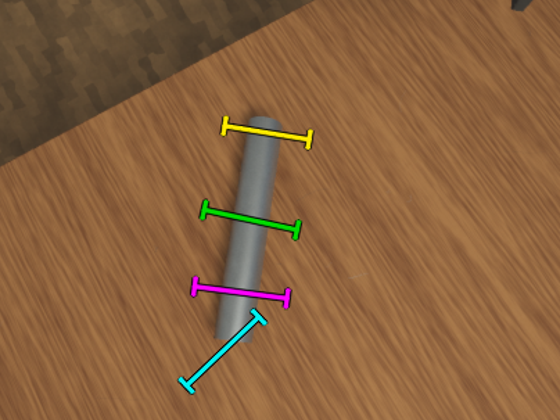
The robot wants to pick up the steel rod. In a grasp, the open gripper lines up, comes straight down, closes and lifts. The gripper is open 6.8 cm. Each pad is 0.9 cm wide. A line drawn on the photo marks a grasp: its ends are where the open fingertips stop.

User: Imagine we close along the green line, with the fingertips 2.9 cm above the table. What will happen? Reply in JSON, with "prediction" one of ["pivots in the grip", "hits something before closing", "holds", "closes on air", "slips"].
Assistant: {"prediction": "closes on air"}
